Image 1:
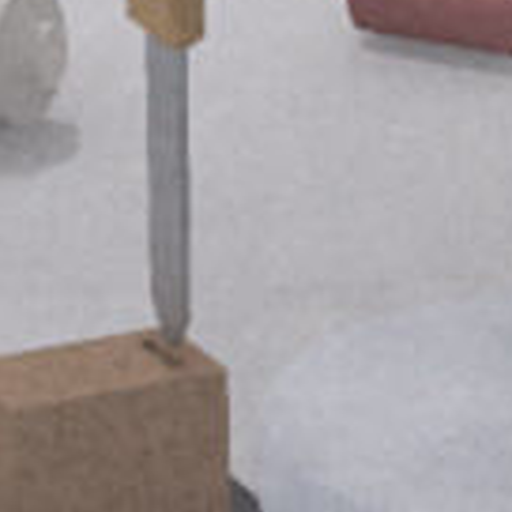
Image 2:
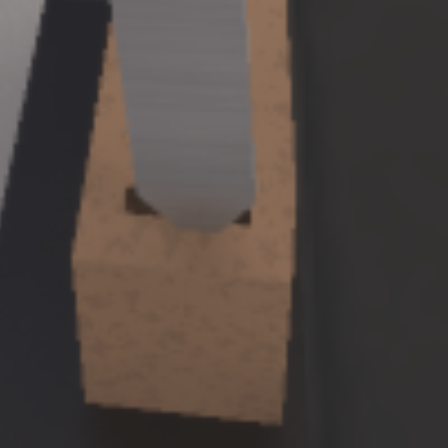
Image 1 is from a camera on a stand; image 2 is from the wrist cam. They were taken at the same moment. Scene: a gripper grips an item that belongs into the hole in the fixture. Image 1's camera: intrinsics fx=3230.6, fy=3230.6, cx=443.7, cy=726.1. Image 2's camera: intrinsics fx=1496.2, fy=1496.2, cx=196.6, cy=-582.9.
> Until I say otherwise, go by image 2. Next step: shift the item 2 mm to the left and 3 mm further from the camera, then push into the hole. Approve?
Not yet. Swing the item's rear end 3 deg to the right, pivoting on its bottom. Then make that move, and push it straight in.
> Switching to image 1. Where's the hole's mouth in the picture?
x=161, y=353
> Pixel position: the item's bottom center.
x=171, y=345
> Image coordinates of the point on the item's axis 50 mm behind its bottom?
x=167, y=90
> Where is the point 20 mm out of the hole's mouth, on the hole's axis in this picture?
x=158, y=251
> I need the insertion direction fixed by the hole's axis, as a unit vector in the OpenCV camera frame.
[-0.02, 0.88, 0.47]
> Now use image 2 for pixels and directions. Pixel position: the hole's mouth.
x=187, y=205
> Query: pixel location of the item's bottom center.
x=200, y=227
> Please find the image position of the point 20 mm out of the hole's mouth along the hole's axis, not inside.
x=187, y=112
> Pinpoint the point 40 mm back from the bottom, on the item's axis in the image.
x=180, y=21
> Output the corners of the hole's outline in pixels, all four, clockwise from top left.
x=127, y=185, x=251, y=197, x=249, y=226, x=123, y=213
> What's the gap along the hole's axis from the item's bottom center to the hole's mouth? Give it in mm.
1 mm
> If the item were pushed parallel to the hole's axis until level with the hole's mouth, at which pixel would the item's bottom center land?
x=200, y=230
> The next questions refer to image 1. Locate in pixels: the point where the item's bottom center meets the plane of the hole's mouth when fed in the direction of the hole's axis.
x=171, y=348
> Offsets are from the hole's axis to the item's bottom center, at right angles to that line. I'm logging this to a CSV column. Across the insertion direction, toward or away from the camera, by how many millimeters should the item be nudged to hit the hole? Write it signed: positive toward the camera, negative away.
3
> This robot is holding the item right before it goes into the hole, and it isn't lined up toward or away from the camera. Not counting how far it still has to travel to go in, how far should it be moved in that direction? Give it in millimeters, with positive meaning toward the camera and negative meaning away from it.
+3 mm
